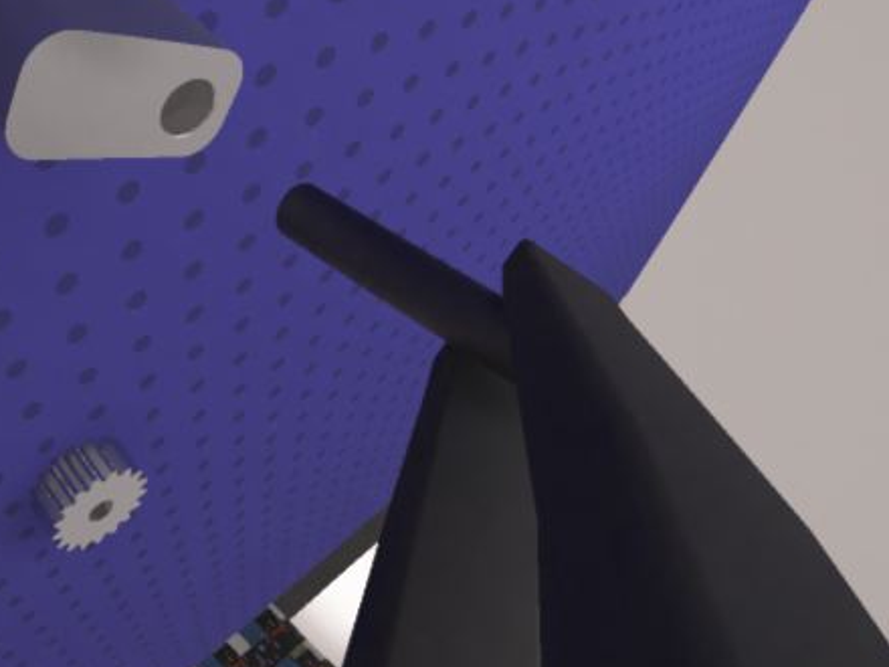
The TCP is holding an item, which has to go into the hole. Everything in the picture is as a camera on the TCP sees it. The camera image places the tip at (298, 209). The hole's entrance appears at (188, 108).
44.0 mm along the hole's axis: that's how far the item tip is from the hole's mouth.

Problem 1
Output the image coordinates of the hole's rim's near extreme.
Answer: (173, 93)
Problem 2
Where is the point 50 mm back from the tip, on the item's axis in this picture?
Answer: (468, 315)
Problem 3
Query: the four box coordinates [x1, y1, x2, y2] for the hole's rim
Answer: [161, 80, 215, 136]
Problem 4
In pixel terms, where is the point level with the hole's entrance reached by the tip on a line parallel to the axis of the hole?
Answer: (196, 111)
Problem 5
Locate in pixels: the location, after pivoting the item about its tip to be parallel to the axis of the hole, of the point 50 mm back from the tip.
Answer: (455, 354)
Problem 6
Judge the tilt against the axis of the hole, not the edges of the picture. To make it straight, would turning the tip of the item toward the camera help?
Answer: Yes
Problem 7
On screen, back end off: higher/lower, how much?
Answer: Higher, 8.3°
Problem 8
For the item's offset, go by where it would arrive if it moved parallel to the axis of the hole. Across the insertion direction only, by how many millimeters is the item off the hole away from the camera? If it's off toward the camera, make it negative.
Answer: +2.8 mm
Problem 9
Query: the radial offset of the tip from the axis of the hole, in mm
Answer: 2.9 mm
